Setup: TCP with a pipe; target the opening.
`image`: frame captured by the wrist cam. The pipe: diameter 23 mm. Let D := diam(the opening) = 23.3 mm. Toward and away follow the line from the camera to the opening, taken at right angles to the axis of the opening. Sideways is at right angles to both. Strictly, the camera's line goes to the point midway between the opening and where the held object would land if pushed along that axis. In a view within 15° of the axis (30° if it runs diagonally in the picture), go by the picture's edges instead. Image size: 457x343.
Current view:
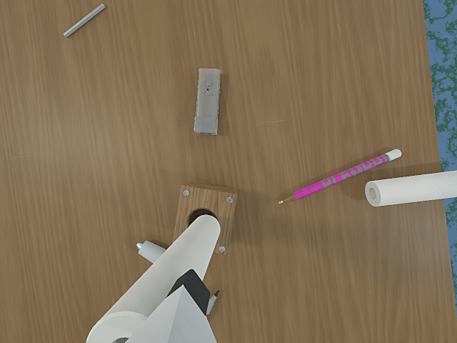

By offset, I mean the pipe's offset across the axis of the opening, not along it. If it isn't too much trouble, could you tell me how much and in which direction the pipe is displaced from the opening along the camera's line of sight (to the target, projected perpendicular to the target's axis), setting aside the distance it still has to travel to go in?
1.7 mm away from the camera
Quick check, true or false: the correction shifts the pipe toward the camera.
True
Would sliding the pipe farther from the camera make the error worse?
Yes
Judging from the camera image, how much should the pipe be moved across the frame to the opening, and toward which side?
5.1 mm toward the left
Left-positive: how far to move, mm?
5.1 mm
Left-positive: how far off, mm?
-5.1 mm
